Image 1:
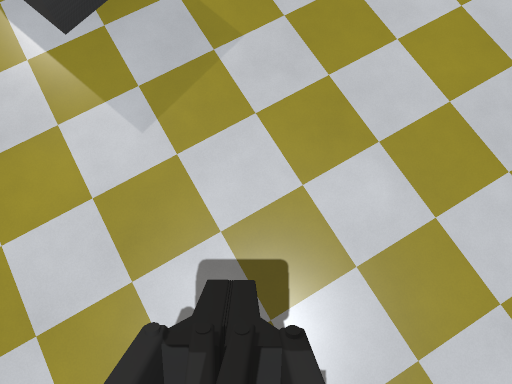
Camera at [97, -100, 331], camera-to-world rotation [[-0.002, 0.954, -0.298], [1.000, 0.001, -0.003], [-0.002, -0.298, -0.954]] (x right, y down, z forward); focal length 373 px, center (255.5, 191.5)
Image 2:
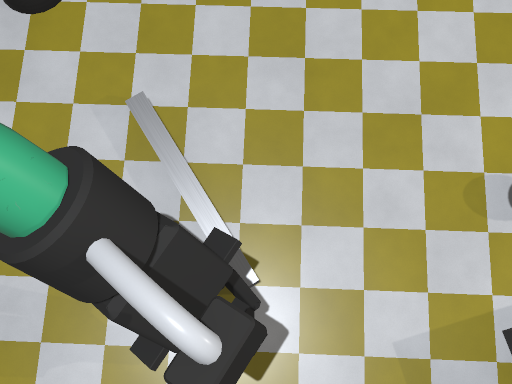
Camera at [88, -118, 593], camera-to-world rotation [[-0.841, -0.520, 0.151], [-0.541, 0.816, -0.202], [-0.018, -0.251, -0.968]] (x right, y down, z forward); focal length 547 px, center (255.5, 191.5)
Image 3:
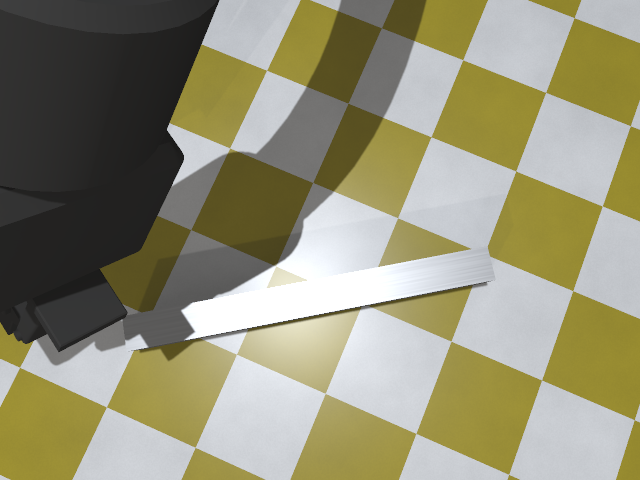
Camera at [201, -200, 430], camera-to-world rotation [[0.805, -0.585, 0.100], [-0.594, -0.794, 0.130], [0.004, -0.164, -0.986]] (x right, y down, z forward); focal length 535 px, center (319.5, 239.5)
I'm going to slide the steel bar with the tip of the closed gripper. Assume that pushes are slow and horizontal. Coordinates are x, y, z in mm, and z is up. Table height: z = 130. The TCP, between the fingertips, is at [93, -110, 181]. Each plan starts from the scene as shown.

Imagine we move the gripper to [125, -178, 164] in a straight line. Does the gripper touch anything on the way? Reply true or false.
false

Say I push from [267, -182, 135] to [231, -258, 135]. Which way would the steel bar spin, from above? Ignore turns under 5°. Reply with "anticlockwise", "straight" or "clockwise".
clockwise
